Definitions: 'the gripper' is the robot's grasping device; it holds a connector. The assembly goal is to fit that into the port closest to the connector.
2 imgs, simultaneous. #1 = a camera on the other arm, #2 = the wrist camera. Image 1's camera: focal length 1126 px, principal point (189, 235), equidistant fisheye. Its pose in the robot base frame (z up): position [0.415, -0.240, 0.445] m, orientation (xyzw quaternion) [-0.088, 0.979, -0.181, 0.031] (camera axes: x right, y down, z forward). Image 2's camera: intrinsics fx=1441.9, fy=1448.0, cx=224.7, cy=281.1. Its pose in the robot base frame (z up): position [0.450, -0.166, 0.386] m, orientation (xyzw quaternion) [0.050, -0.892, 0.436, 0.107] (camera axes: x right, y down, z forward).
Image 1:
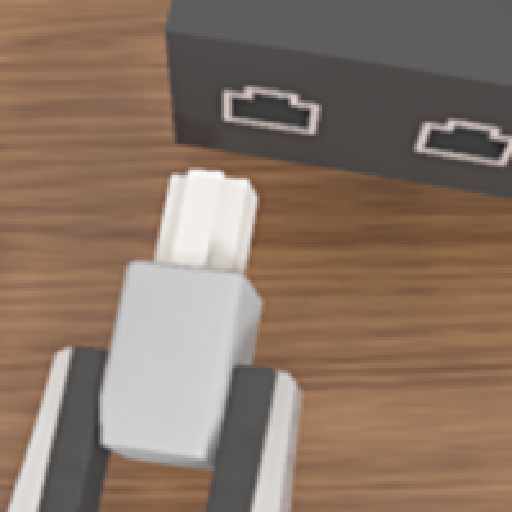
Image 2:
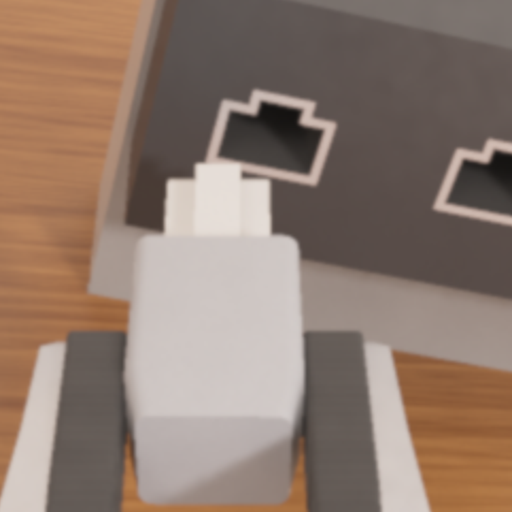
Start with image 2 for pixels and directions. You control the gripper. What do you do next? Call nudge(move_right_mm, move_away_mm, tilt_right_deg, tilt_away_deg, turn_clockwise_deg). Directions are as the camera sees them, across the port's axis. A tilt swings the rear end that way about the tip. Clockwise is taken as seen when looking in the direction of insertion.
nudge(6.5, 0.1, 1, -2, 14)

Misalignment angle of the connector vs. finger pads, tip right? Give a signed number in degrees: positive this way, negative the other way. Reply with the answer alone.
0
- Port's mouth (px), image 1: (270, 112)
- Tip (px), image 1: (215, 185)
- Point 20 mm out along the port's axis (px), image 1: (248, 233)
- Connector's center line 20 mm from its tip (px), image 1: (190, 313)
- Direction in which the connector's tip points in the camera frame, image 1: [0.18, -0.93, 0.31]
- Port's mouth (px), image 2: (270, 143)
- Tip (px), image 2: (218, 201)
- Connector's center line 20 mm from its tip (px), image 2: (216, 314)
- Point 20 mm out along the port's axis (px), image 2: (275, 238)
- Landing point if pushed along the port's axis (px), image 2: (218, 143)
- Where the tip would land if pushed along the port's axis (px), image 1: (229, 111)

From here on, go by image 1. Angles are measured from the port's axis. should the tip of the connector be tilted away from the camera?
yes

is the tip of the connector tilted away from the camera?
no
